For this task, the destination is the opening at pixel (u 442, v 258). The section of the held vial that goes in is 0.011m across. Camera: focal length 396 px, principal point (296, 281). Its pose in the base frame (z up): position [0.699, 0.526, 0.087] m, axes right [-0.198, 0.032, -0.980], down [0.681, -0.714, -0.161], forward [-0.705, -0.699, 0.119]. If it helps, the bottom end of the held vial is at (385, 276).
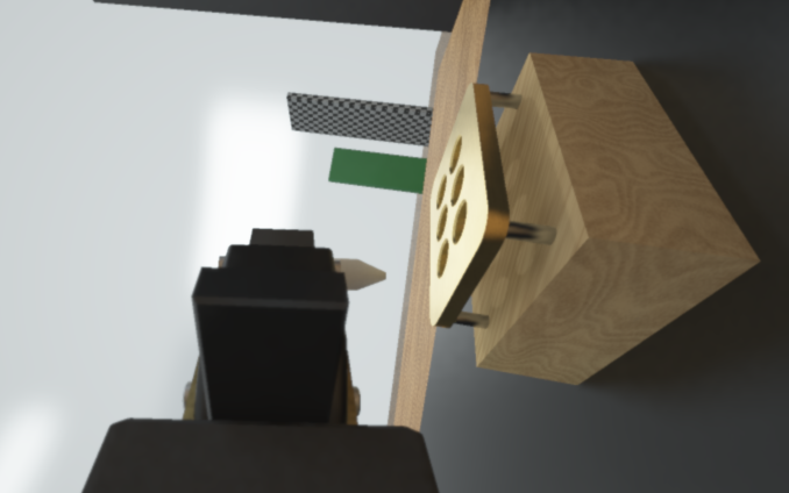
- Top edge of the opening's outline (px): (446, 240)
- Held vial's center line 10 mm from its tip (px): (356, 274)
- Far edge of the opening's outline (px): (438, 258)
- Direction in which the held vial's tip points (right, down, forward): [1.00, 0.04, 0.03]
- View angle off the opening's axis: 77°
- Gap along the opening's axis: 20.4 mm
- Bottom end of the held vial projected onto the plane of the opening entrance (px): (447, 285)
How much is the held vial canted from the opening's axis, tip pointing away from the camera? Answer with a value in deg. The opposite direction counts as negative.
9
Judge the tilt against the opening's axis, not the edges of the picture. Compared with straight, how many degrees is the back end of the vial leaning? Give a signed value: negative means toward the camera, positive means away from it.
-9°
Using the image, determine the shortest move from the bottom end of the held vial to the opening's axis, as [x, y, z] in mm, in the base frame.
[-16.2, -1.6, 0.0]
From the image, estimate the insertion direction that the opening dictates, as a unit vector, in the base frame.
[0.00, 0.00, -1.00]
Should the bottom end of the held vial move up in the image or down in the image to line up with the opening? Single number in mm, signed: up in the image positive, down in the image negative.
9.2
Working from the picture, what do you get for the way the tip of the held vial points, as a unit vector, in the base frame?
[-0.19, -0.02, -0.98]
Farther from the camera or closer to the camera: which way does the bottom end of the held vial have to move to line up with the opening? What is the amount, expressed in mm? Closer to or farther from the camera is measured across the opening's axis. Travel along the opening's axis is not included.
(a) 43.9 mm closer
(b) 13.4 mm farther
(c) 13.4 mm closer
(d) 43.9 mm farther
b
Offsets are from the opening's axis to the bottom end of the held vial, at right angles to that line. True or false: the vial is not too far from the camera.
True
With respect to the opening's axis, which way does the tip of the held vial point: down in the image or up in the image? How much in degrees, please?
Up, 6°
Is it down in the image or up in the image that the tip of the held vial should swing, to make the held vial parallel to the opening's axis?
Down
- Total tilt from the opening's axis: 11°
